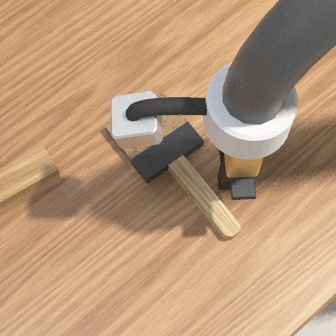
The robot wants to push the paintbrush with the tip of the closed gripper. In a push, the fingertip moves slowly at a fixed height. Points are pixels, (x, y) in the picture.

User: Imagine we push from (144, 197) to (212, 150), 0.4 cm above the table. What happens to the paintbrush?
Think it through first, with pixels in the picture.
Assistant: In the picture, it goes mostly right.
The center of mass is at (169, 155).
The push's line passes below the center of mass.
Pushing right, below the center of mass, turns it counterclockwise.
Answer: It slides, and turns counterclockwise by about 40° (seen from above).
